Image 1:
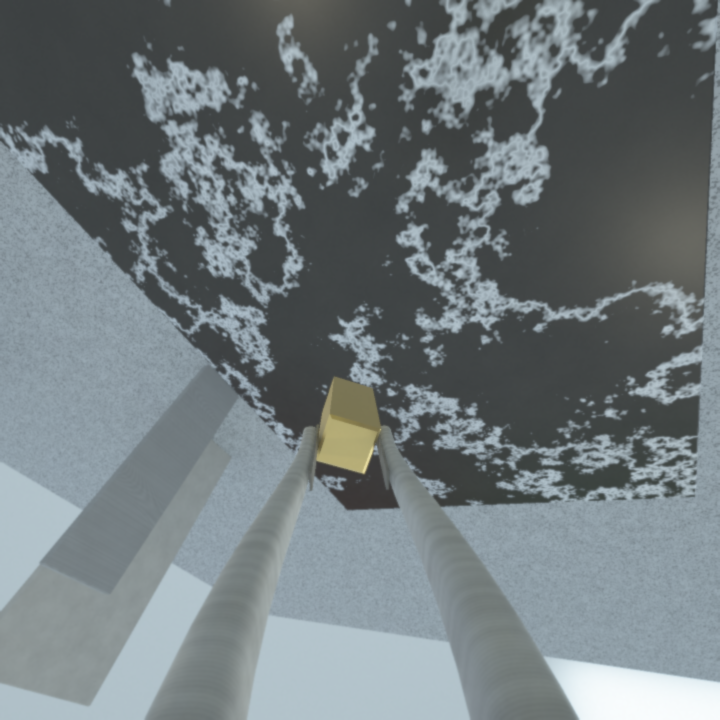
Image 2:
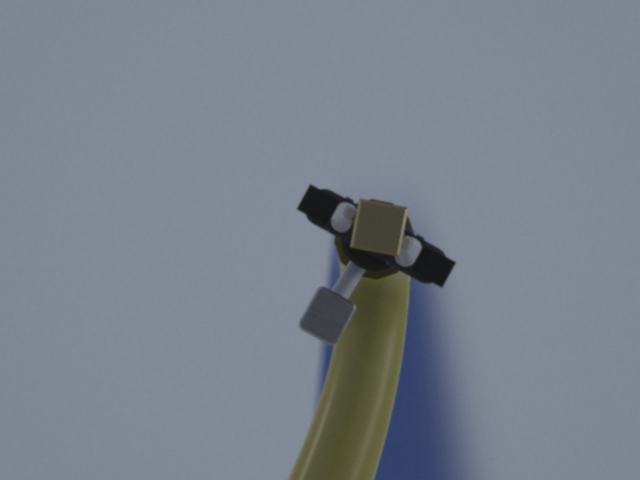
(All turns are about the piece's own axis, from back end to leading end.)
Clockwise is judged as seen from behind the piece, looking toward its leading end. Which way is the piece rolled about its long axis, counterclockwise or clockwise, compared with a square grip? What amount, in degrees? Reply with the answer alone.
18° clockwise

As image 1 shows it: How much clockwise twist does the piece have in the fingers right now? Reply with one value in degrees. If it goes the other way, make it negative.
18

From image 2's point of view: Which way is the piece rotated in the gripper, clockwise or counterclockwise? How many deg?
18° counterclockwise

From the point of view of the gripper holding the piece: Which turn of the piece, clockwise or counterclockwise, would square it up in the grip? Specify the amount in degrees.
18° counterclockwise
